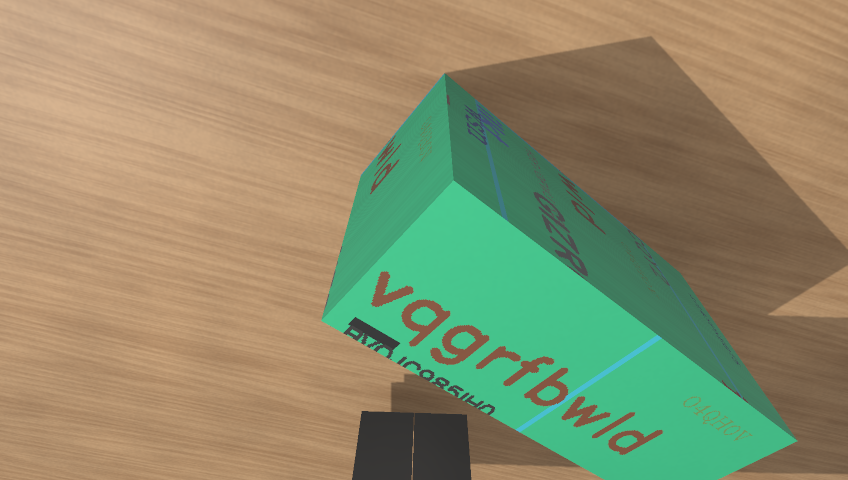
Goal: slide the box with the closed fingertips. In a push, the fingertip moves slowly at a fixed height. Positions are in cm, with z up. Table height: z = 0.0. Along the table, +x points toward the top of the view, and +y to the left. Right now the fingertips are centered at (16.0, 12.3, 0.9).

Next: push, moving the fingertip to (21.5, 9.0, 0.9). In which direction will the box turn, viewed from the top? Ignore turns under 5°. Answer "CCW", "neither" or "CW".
CCW

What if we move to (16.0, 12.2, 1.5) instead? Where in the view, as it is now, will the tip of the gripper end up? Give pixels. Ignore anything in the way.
(416, 458)

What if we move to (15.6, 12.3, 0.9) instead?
(413, 447)
